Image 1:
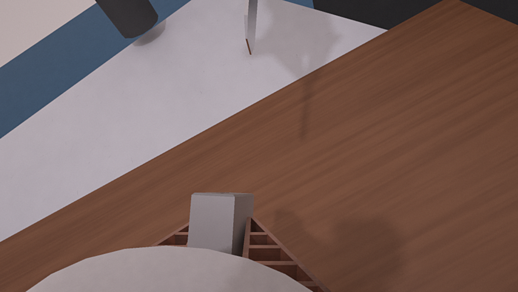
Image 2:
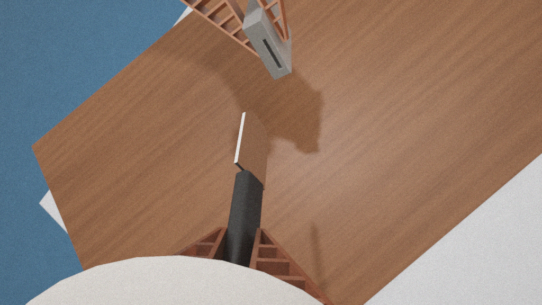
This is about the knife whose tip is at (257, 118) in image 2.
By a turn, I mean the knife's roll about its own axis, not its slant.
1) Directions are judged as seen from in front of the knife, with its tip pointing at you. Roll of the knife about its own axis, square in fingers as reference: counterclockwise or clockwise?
Clockwise

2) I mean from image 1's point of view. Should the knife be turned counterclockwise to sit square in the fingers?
Yes

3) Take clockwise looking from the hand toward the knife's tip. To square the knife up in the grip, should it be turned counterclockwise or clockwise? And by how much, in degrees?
30° clockwise

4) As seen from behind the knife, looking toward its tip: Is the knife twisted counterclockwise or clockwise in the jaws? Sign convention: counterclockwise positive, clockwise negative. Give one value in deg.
30
